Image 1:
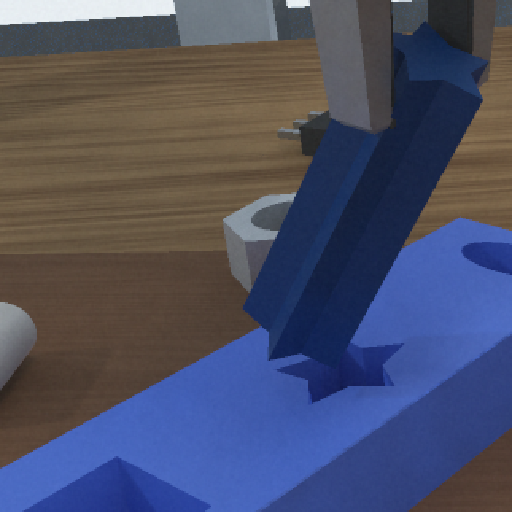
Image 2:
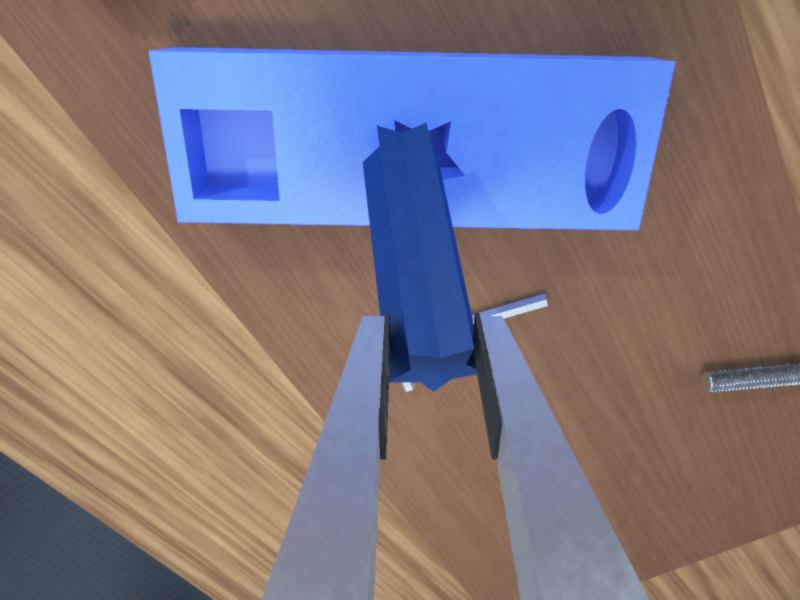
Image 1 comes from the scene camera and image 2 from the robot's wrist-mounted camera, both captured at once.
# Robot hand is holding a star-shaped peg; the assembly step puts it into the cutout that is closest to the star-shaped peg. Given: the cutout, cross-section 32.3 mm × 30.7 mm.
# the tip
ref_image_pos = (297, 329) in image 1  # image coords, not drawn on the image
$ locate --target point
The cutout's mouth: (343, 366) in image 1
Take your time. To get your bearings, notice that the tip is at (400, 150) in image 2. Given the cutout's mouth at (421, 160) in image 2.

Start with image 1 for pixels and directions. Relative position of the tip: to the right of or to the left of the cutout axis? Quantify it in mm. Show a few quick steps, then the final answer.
Tip at (297, 329), cutout at (343, 366)
Gap along the axis ≈ 12.3 mm
Pushed straight in, it lands at (304, 374)
Its miss has a component of 40.4 px to the left
Scale that way ≈ 4.25 px/mm
Offset = 40.4 / 4.25 = 9.5 mm
Answer: 9.5 mm left

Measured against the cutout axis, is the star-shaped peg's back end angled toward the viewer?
Yes

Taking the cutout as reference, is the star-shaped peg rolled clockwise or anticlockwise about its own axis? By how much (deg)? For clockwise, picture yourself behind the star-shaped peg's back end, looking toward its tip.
1° anticlockwise

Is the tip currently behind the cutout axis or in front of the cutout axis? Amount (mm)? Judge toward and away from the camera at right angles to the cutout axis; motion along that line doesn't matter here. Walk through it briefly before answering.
Image 1: tip at (297, 329), cutout at (343, 366)
Image 2: tip at (400, 150), cutout at (421, 160)
Let g be the gap along the axis, d the offset away from image 1's camera, and s the offset to the right in image 1
s ≈ -9.5 mm
In image 1 it looks 10.4 mm out along the axis: 0.87 g + 0.5 d + 0.01 s = 10.4
In image 2 it looks -4.2 mm out along the axis: 0.22 g - 0.64 d + 0.74 s = -4.2
Solving: g = 12.2 mm, d = -0.2 mm
Answer: 0.2 mm in front

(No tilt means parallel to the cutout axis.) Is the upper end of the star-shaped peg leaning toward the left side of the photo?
No

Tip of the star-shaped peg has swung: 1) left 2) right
1
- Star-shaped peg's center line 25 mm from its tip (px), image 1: (335, 255)
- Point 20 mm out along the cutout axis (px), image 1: (334, 293)
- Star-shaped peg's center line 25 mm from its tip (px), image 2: (410, 206)
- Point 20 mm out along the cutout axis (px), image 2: (423, 173)
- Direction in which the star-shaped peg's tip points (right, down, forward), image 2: [-0.12, -0.85, 0.52]
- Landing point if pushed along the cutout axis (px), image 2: (400, 143)
